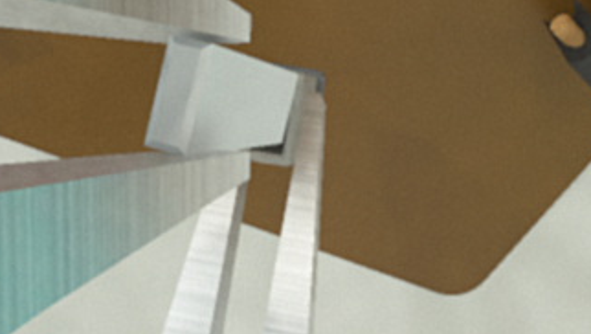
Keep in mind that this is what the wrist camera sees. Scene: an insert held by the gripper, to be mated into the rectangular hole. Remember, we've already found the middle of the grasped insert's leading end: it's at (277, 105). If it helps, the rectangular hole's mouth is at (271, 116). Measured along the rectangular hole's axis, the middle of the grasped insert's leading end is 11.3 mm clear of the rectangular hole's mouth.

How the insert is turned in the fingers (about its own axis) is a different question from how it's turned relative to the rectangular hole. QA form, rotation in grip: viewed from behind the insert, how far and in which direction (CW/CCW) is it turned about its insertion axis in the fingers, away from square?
14° CW

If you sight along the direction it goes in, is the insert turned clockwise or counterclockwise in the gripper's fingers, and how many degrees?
Clockwise, 14 degrees

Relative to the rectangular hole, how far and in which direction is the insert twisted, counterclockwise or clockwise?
It's twisted 5° clockwise.

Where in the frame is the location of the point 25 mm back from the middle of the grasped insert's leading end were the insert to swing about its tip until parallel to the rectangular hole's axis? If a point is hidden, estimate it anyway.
(258, 106)

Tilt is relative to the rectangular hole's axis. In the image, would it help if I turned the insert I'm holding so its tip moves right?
No

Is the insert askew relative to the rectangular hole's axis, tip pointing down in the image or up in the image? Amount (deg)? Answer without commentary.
1° down

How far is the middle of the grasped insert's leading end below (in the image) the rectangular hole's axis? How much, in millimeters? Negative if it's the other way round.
-2.2

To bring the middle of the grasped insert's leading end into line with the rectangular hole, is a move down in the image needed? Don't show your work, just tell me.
yes

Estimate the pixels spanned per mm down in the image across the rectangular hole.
5.1

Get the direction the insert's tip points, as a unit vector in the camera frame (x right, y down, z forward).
[0.20, -0.08, 0.98]

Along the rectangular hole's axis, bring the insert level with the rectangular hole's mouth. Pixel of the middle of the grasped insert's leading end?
(284, 105)

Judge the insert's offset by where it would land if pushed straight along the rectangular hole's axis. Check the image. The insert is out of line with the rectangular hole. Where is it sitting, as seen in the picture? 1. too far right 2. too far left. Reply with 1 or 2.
1

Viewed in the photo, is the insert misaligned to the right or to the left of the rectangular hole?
Right

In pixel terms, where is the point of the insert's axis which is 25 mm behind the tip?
(253, 103)

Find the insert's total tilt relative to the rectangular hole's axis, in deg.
2
